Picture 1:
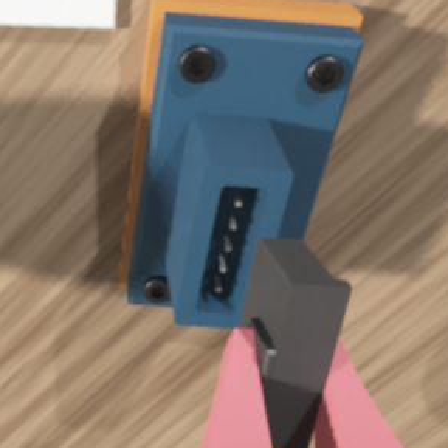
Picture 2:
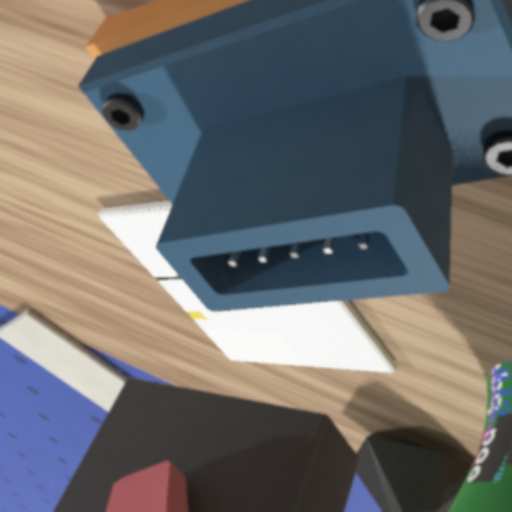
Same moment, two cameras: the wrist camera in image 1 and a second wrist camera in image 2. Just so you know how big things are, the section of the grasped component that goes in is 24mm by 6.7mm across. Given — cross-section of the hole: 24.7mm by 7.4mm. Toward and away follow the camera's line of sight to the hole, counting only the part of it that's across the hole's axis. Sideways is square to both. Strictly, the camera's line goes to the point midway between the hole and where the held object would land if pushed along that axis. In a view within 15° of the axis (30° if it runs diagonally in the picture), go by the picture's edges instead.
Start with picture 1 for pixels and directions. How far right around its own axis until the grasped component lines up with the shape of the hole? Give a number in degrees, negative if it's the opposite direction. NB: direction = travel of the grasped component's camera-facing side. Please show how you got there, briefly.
Across its leading end, its midline runs from (241, 314) to (287, 316)
Matched to the hole, that would run from (241, 314) to (287, 316)
So it's rolled about 0°
Answer: 0

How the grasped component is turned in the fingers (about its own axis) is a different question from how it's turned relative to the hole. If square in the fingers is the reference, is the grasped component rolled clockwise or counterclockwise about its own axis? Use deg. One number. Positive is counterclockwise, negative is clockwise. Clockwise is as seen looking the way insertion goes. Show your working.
Across its leading end, its midline runs from (241, 314) to (287, 316)
Square in the fingers, that would run from (241, 314) to (287, 316)
So it's rolled about 0°
Answer: 0

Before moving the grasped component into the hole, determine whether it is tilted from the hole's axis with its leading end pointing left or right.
Left

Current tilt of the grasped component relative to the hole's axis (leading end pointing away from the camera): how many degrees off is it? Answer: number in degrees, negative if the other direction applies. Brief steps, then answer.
Leading end at (264, 315)
10 mm back along its center line: (284, 351)
If it were straight, that would be at (278, 361)
The difference has a component of 7.5 px toward the camera
At about 5.6 px/mm, that's 7.5 / 5.6 = 1.3 mm
Its tail end leans asin(1.3 / 10) = 7° that way, so its leading end points away from the camera
Answer: 7

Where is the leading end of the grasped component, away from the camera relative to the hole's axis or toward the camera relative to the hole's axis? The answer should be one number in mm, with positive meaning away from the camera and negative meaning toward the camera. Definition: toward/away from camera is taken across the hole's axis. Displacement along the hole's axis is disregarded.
-0.4

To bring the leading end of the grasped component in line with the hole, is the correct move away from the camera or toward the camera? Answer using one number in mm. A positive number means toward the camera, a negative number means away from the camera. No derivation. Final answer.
-0.4
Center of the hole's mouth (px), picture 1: (229, 254)
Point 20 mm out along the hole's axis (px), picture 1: (250, 330)
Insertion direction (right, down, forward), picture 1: [0.02, -0.60, 0.80]
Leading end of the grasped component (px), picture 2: (232, 412)
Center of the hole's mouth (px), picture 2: (291, 266)
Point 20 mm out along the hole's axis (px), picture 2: (251, 445)
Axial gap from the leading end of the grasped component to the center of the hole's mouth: 18.1 mm
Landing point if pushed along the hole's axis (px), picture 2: (272, 256)
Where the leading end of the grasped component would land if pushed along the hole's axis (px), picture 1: (243, 247)

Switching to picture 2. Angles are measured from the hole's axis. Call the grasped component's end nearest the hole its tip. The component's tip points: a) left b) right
b

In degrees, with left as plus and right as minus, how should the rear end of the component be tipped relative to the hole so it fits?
-9°

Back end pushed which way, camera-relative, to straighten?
Toward the camera.
